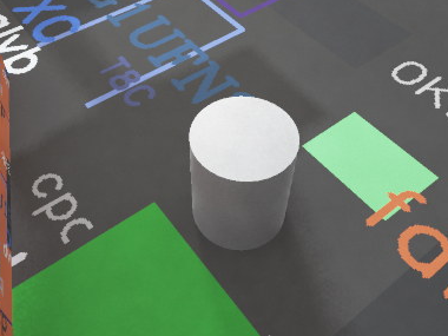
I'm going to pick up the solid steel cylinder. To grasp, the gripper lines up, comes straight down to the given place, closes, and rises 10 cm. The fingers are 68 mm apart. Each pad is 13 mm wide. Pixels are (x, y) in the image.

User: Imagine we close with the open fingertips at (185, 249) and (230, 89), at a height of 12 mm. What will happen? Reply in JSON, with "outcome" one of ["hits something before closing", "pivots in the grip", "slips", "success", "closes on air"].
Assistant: {"outcome": "success"}
